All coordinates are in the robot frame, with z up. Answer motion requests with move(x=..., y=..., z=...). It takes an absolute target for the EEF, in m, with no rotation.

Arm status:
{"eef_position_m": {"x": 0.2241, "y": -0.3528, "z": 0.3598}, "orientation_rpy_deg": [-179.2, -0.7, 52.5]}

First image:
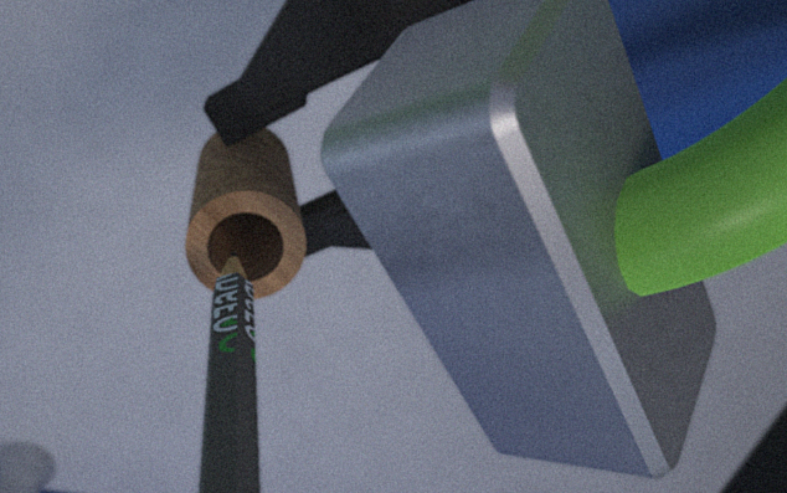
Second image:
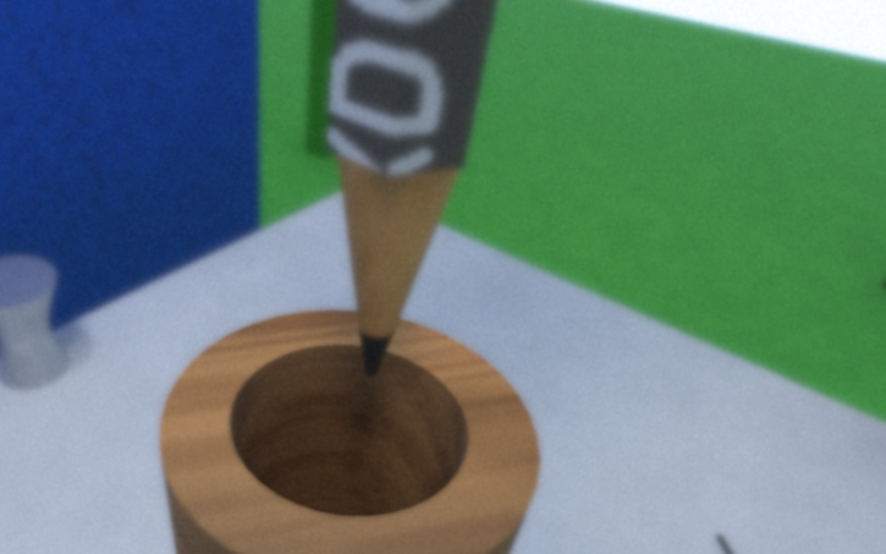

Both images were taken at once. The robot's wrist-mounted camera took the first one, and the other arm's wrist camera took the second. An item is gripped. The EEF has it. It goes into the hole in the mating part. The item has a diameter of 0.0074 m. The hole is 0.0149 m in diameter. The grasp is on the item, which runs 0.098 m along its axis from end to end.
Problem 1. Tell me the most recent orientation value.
[-179.2, -0.7, 52.5]
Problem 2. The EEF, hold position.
move(x=0.2241, y=-0.3528, z=0.3598)
